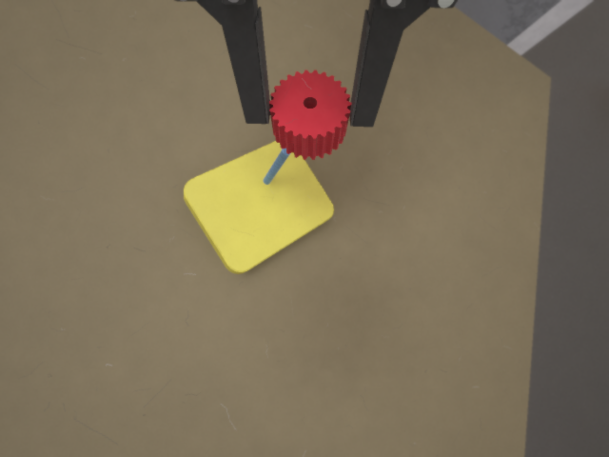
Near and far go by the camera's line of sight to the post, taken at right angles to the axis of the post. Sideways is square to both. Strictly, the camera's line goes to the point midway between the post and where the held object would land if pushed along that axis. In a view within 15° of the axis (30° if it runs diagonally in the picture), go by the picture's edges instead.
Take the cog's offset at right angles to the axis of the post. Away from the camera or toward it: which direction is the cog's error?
Toward the camera.
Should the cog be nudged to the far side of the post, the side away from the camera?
Yes
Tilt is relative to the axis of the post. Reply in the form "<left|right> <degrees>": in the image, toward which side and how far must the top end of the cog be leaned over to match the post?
right 19
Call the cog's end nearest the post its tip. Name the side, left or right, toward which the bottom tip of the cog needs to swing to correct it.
left
